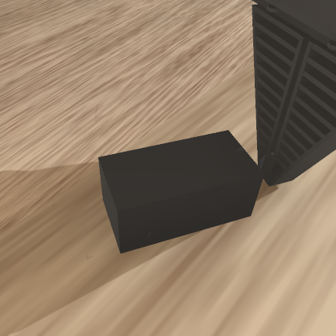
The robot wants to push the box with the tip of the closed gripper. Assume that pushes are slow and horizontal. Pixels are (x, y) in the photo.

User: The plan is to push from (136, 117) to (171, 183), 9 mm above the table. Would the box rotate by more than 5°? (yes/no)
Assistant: no

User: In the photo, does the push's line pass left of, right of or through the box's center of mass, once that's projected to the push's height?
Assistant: Through it

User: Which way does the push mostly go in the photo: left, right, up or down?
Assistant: down
